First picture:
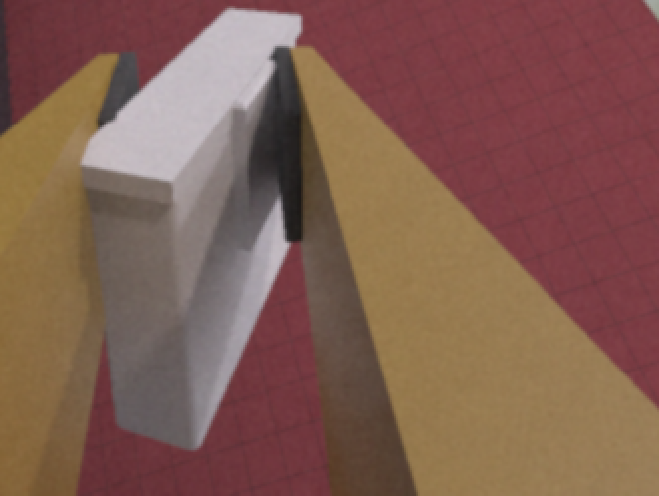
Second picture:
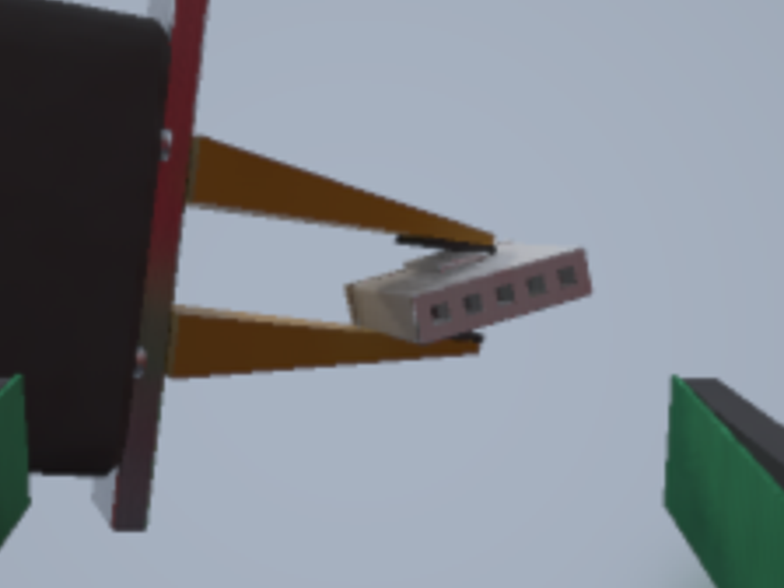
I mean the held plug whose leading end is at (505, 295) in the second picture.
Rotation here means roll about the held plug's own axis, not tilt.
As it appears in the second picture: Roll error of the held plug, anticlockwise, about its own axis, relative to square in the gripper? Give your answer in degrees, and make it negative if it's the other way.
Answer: 20.9

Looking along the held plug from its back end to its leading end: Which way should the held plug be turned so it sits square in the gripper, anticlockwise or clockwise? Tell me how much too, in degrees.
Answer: 20.9° anticlockwise

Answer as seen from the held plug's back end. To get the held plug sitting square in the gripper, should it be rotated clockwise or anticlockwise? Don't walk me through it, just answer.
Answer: anticlockwise

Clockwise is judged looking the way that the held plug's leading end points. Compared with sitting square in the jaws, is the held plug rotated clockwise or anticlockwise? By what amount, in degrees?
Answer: 20.9° clockwise
